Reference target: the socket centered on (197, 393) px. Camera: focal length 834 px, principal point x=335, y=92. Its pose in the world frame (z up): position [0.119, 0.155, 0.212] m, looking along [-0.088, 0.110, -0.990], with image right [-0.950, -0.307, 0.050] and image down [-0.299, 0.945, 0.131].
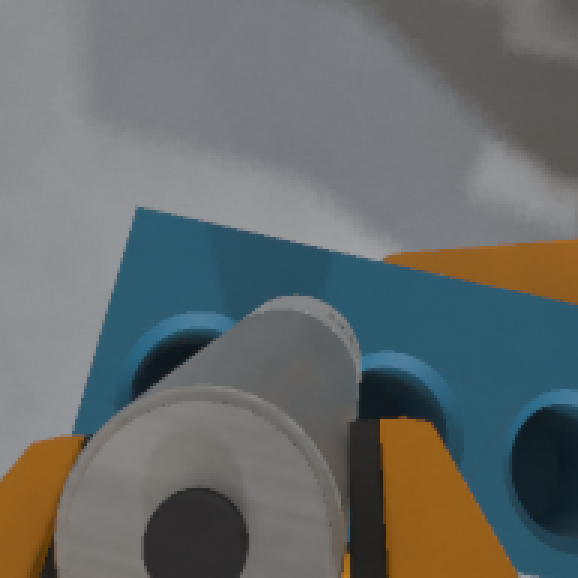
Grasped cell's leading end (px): x=295, y=363
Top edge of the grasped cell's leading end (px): x=295, y=295
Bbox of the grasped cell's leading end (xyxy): [230, 295, 361, 432]
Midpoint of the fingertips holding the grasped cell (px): x=235, y=443
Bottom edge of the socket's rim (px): x=192, y=465
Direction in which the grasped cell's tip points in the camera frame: [0.05, 0.15, 0.99]
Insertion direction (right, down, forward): [-0.20, 0.38, 0.90]
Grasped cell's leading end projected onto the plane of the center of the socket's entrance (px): x=286, y=368
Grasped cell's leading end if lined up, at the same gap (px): x=200, y=390

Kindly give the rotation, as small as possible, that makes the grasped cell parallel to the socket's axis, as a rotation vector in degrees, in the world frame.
[17, -9, -5]

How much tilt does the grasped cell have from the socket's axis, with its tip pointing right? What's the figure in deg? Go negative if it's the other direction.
14

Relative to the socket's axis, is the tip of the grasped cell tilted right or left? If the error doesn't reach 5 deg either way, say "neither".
Right

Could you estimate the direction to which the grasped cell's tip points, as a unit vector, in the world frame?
[-0.17, 0.24, -0.96]

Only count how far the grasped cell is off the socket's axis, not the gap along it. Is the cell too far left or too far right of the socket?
right

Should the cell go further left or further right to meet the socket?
left

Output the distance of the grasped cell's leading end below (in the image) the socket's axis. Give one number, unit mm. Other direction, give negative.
-4

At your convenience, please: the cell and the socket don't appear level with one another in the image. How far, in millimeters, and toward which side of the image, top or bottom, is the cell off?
Toward the top, 4 mm

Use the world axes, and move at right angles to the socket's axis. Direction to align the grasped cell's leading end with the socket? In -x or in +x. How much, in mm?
+x, 12 mm

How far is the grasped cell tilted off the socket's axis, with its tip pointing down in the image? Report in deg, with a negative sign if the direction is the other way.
-14
